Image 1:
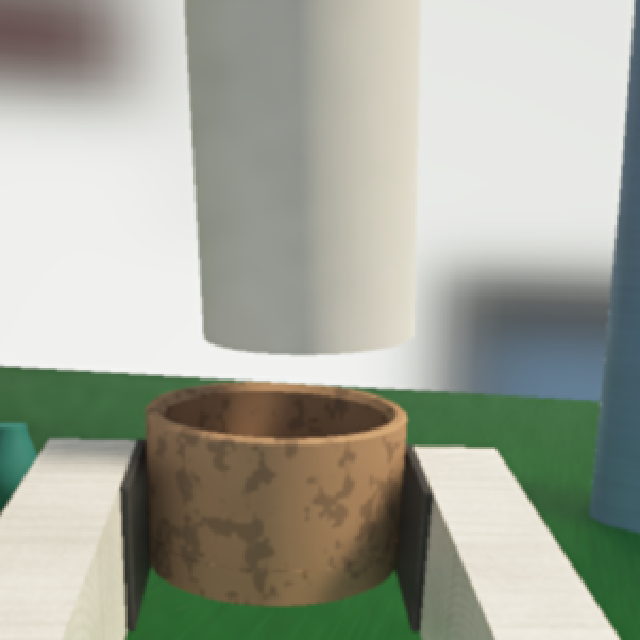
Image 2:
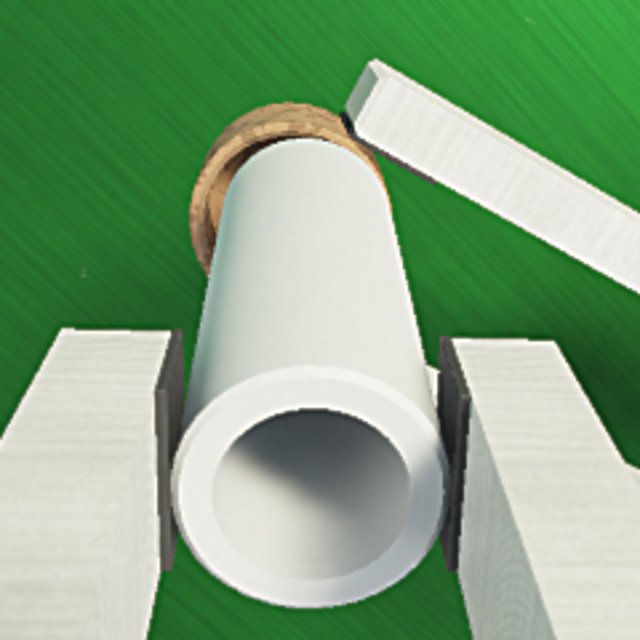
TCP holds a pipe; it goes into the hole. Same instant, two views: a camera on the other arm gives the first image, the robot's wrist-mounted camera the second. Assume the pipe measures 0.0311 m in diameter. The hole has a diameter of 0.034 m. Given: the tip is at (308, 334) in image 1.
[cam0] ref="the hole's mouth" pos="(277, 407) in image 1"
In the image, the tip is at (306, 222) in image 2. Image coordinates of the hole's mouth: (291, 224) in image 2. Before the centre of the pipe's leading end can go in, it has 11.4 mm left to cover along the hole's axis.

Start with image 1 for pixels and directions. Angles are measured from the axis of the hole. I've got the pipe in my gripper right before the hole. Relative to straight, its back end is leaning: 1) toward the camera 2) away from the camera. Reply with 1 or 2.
1
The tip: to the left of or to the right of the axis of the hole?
Right
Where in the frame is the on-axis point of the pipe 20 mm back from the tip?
(306, 191)
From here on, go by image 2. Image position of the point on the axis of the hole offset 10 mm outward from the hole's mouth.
(291, 238)
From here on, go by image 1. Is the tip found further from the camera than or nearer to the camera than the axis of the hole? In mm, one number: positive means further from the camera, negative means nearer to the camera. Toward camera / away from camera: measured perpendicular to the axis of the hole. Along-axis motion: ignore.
-0.8
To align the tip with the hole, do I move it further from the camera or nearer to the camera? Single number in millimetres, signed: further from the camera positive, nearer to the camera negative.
0.8
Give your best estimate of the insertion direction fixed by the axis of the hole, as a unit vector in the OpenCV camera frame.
[-0.05, 0.94, 0.33]
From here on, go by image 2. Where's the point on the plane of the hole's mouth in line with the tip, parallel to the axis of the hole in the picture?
(306, 207)
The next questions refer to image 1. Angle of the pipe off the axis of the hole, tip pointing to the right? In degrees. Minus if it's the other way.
2.8
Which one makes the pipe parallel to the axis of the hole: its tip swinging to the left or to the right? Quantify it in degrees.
2.8 degrees left
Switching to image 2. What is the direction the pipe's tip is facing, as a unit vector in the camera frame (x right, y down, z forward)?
[-0.09, -0.45, 0.89]
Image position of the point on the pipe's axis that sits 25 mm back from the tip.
(307, 267)
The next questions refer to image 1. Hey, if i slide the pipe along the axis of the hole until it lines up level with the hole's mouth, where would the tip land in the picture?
(306, 409)
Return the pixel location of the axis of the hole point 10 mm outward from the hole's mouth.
(279, 341)
